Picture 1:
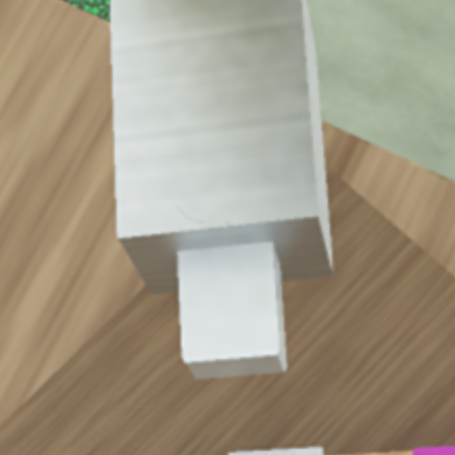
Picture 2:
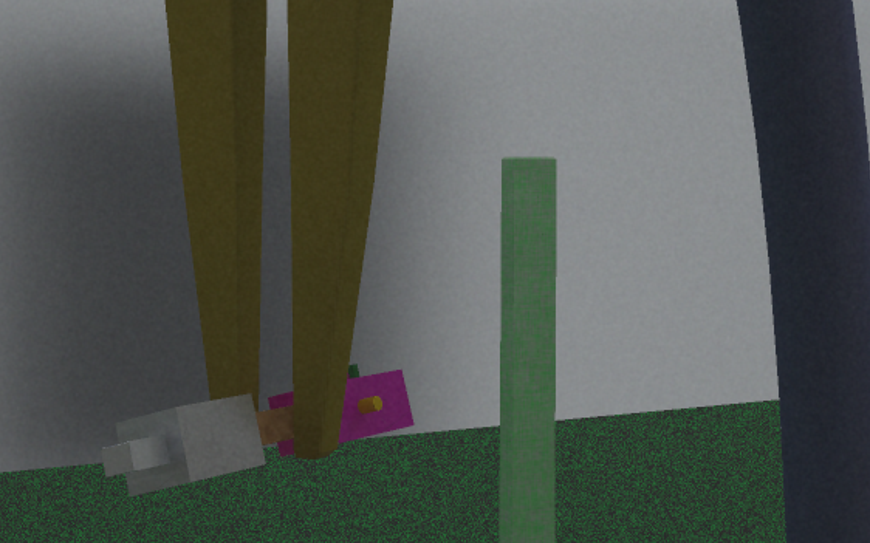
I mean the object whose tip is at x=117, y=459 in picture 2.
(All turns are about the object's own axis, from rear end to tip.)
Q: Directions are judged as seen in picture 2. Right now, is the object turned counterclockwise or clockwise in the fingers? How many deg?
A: 16 degrees counterclockwise

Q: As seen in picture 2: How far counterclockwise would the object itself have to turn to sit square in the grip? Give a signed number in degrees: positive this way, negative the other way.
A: -16

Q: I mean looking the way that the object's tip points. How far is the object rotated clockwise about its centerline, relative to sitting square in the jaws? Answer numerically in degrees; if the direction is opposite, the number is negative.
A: 16
